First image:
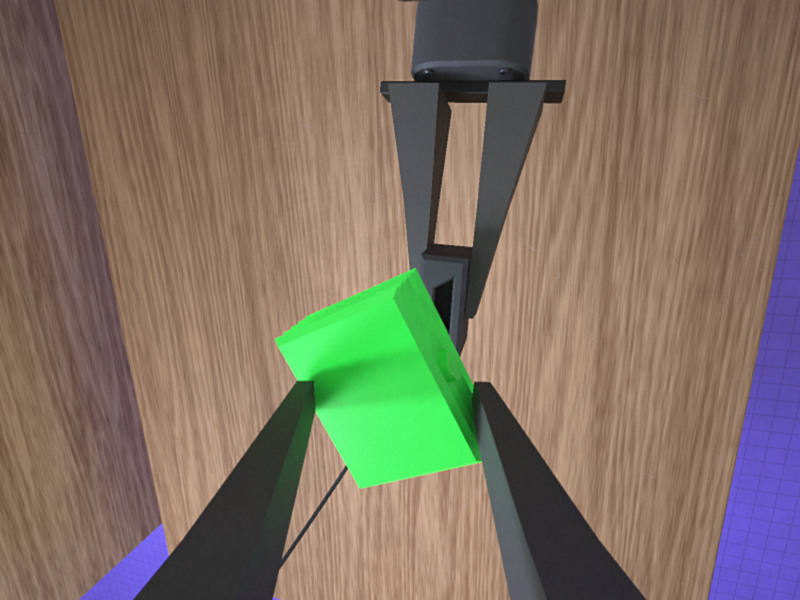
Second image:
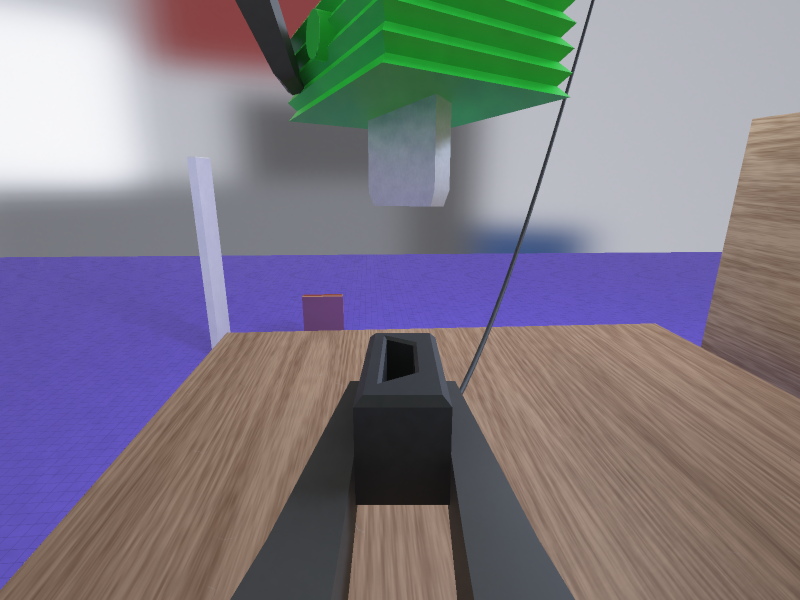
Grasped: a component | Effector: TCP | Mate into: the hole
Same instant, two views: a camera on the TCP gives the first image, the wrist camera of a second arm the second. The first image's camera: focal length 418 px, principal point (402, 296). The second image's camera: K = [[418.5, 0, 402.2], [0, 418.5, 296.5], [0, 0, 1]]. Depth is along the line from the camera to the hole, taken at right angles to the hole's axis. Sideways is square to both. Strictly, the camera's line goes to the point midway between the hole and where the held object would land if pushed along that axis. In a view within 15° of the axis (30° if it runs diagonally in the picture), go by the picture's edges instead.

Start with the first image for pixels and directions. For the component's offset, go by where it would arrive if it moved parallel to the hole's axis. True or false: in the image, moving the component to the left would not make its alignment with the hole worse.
False

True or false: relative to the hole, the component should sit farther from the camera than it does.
True

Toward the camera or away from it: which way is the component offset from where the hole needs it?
Toward

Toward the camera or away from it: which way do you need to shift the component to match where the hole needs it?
Away

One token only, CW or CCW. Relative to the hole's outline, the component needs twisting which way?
CW

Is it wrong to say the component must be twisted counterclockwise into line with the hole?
Yes

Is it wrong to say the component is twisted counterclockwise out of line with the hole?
No
